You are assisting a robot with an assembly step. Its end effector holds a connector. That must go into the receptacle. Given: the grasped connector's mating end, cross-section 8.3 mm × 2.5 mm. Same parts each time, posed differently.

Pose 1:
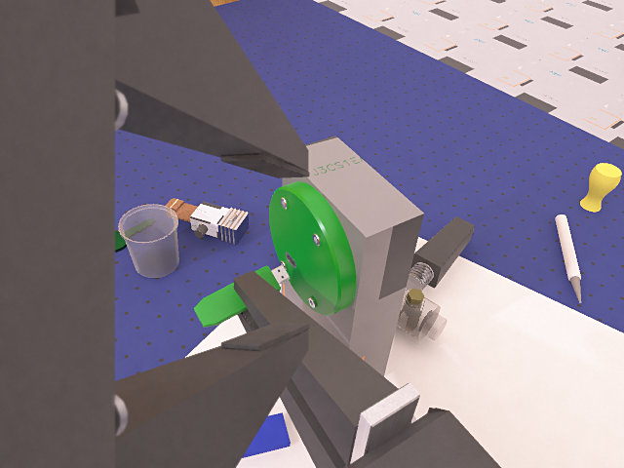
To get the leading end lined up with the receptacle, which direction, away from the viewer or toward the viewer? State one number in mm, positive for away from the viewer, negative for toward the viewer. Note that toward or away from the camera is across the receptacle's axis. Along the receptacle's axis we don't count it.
10.4
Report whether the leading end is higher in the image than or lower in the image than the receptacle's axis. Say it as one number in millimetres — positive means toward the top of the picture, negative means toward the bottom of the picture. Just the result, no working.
-4.6
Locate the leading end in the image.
[286, 271]

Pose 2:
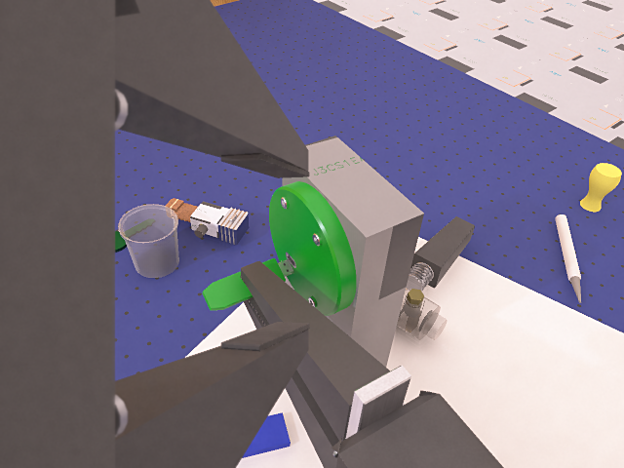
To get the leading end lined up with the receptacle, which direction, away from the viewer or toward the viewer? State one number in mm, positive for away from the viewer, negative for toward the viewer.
-2.9
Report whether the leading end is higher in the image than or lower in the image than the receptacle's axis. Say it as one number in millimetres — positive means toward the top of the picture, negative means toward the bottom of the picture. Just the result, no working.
-3.0
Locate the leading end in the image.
[290, 266]

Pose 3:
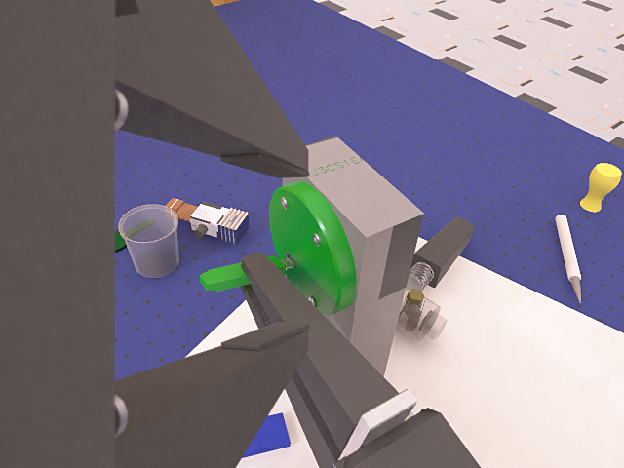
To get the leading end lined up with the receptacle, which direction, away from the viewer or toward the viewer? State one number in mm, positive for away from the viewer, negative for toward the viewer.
1.3
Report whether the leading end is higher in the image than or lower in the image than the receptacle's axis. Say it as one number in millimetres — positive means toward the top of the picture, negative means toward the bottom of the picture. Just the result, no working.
-1.4
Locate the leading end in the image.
[292, 262]

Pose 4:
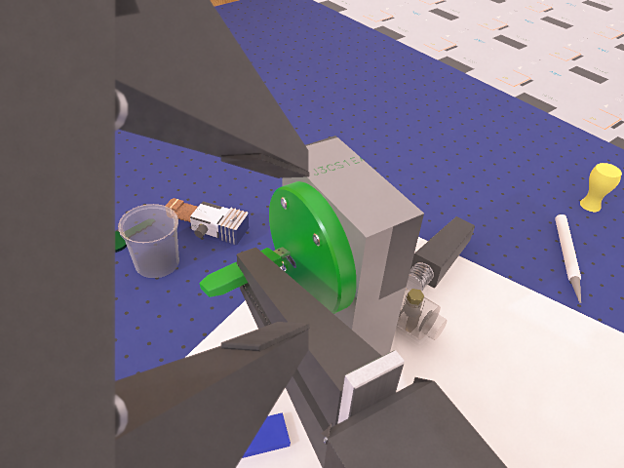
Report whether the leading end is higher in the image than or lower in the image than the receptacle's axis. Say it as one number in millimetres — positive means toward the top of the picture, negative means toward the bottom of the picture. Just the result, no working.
5.3
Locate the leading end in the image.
[286, 250]

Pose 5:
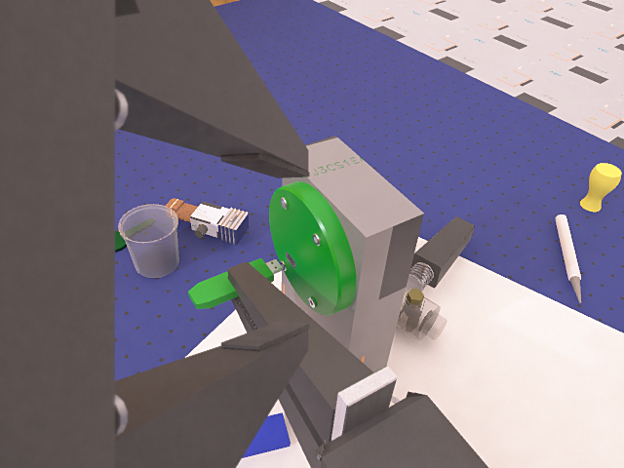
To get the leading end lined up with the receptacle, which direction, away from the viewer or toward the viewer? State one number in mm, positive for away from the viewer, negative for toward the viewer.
0.0
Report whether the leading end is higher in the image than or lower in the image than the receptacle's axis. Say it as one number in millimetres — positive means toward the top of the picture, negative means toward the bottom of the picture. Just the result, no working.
0.0
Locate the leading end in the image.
[279, 264]

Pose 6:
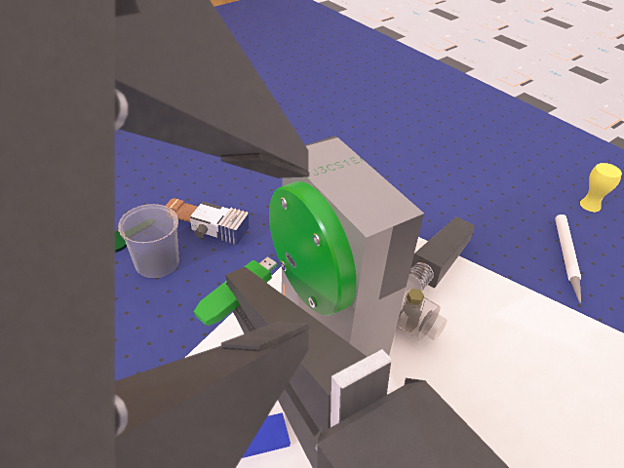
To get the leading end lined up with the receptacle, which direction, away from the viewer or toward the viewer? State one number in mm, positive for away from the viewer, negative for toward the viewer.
-2.9
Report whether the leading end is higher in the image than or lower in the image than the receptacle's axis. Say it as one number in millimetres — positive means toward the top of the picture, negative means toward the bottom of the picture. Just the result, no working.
3.2
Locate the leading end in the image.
[272, 260]

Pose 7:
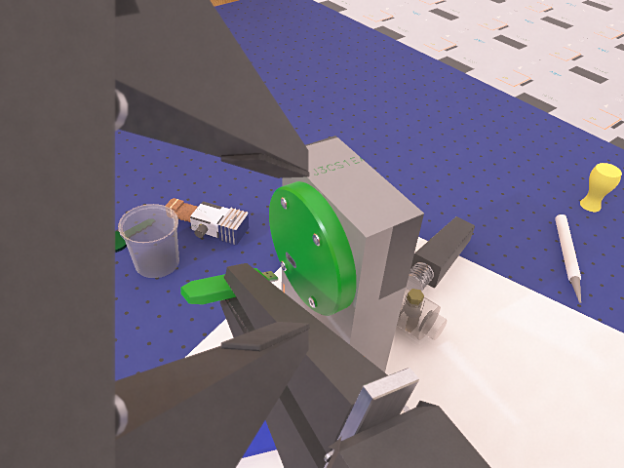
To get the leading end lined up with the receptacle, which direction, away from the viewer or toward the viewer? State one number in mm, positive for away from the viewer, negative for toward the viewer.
2.8
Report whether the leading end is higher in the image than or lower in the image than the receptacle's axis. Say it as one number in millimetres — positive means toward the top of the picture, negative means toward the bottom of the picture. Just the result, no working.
-4.3
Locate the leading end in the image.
[274, 275]

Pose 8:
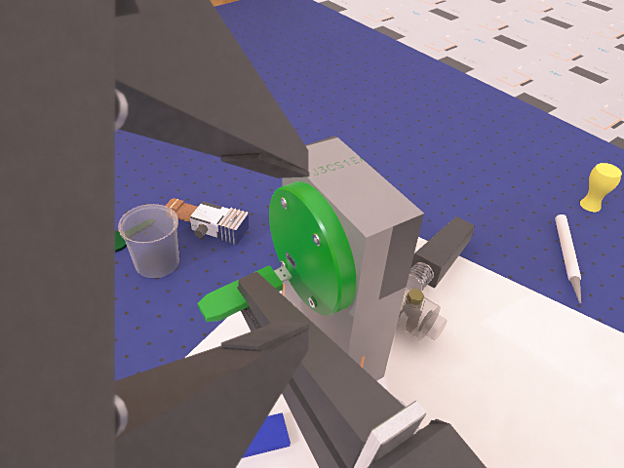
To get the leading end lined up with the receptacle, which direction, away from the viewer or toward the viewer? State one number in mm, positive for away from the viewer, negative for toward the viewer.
4.2
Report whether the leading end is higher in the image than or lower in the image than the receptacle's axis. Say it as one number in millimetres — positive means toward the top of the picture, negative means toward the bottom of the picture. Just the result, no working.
-5.1
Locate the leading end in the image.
[288, 271]
